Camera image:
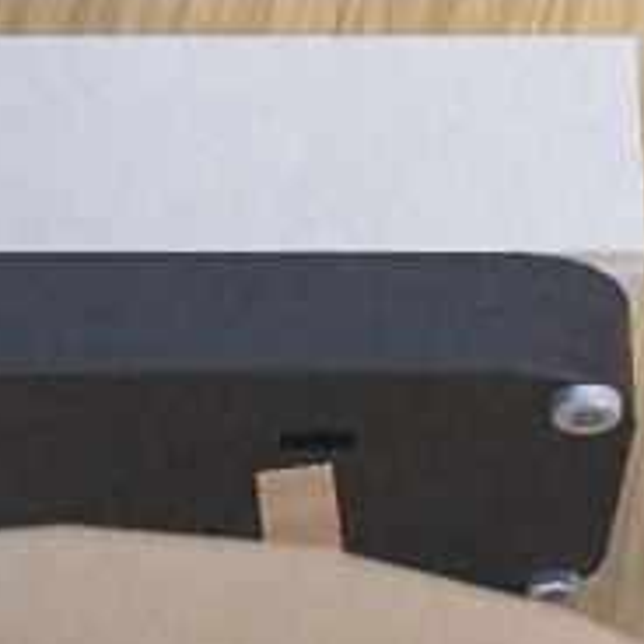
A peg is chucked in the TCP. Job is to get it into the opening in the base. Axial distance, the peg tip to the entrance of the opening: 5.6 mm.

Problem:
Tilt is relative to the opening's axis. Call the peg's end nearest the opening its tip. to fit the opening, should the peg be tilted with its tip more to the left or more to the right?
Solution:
right
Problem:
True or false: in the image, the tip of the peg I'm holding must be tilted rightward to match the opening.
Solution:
True
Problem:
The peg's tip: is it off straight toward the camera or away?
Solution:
Toward, by 8°.
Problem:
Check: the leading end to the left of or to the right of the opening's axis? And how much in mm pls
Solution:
1.9 mm left
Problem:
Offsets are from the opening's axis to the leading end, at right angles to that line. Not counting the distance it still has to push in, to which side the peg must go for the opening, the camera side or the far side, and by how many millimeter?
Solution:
To the far side, 4.1 mm.
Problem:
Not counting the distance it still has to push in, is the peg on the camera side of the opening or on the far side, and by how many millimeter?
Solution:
On the camera side, 4.1 mm.
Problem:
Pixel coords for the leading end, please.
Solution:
(295, 474)
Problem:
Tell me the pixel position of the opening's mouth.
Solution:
(315, 442)
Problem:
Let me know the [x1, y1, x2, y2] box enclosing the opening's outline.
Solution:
[276, 433, 354, 451]
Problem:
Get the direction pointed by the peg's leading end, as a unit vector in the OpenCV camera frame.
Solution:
[-0.13, -0.95, 0.27]
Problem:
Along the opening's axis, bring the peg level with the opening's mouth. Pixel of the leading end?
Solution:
(296, 422)
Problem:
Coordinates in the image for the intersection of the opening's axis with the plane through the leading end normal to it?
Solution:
(314, 493)
